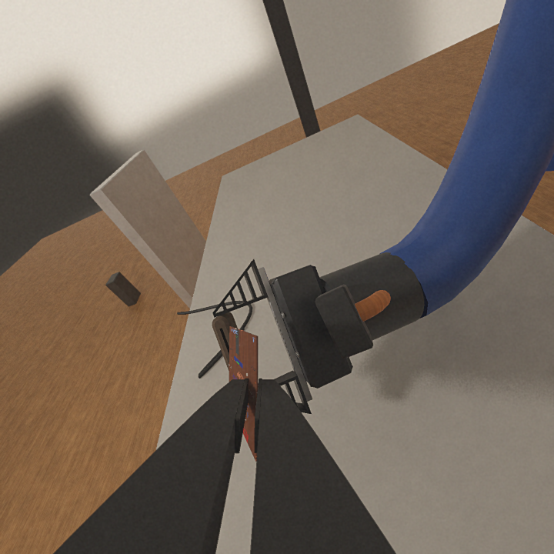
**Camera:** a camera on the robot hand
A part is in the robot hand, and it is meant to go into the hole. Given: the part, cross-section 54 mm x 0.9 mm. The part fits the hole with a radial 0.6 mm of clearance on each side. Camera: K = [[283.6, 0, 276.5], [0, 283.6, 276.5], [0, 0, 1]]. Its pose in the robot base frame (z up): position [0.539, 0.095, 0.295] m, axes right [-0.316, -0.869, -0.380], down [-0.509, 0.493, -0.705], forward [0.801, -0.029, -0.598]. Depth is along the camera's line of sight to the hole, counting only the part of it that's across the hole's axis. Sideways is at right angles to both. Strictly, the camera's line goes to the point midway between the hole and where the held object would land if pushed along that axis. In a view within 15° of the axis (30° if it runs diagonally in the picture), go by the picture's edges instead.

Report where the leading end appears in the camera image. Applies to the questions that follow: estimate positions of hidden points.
x=229, y=363

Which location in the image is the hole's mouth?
x=233, y=361

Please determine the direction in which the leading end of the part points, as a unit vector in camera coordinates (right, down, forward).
[-0.30, 0.11, 0.95]

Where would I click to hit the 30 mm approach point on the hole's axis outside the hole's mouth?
x=227, y=374

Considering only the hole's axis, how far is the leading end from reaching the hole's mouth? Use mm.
13.4 mm

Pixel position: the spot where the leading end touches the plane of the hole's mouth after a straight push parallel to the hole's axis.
x=232, y=358

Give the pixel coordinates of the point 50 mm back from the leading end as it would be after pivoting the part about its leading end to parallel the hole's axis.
x=217, y=389

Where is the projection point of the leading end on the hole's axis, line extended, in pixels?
x=230, y=366

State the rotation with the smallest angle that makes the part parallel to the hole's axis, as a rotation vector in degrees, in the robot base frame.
[-10, 3, -13]

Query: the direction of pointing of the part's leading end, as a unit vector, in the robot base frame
[0.80, 0.29, -0.53]

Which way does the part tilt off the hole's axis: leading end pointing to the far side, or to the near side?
far side

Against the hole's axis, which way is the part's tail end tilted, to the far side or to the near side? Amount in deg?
near side, 12.1°

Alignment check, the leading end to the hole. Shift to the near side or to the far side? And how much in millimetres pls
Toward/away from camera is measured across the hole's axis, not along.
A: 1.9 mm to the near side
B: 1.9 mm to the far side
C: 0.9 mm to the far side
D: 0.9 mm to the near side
B

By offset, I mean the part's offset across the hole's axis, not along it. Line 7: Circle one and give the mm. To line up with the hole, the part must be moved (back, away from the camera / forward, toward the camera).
Back, away from the camera, 1.9 mm

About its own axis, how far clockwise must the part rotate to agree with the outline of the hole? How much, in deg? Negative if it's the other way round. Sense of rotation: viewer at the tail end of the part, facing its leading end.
-21.1

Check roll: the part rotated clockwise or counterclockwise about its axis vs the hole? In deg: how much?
clockwise, 21.1°

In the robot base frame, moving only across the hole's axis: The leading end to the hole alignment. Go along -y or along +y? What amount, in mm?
+y, 0.5 mm

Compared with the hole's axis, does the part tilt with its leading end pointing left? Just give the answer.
yes

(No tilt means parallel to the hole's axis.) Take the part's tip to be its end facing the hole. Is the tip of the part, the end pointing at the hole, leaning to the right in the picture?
No

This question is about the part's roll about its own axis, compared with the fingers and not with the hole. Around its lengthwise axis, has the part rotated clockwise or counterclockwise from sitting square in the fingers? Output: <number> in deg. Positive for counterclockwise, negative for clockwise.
0.9

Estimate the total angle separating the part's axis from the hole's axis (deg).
17.0°
